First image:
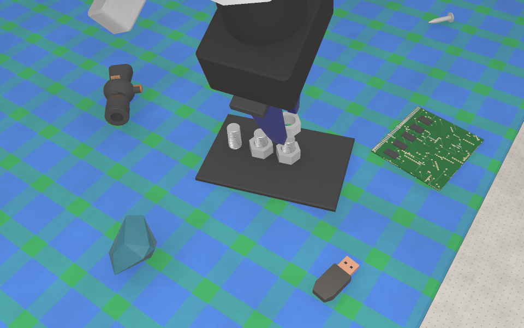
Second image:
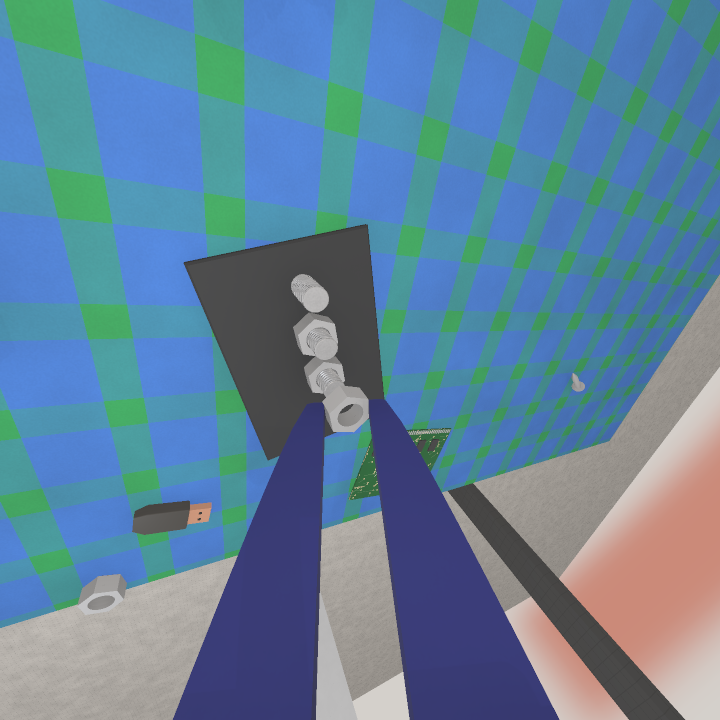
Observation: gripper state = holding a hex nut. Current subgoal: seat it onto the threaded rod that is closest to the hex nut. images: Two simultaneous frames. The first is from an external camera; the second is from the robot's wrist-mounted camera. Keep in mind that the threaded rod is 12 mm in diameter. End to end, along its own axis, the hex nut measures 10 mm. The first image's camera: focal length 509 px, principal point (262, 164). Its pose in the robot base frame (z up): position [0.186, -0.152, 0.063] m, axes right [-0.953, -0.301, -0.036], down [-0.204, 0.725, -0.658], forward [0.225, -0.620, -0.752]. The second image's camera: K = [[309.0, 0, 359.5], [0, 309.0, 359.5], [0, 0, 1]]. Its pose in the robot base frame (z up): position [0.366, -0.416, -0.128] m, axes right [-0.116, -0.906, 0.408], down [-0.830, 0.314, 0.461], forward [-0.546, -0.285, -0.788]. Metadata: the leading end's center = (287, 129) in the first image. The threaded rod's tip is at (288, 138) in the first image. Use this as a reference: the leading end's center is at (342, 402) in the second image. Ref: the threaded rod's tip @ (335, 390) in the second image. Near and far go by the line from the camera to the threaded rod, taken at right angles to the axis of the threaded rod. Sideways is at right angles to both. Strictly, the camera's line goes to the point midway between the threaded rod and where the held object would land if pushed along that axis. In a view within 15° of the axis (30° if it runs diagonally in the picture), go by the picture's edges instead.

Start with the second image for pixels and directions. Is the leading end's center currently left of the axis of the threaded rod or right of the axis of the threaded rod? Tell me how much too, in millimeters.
0 mm
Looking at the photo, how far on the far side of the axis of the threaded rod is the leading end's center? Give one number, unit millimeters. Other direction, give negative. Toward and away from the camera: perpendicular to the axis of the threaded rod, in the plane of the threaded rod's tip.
0
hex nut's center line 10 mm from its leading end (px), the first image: (287, 120)
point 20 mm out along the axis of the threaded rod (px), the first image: (288, 121)
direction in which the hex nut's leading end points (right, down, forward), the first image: [0.04, 0.66, 0.75]
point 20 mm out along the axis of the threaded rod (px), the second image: (349, 413)
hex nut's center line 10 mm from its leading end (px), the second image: (350, 415)
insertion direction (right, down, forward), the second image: [-0.41, -0.46, 0.79]
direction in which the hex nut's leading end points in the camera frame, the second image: [-0.41, -0.46, 0.79]
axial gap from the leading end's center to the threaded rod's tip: 11 mm
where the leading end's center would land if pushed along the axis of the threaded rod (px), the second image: (334, 390)
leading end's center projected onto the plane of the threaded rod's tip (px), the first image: (287, 138)
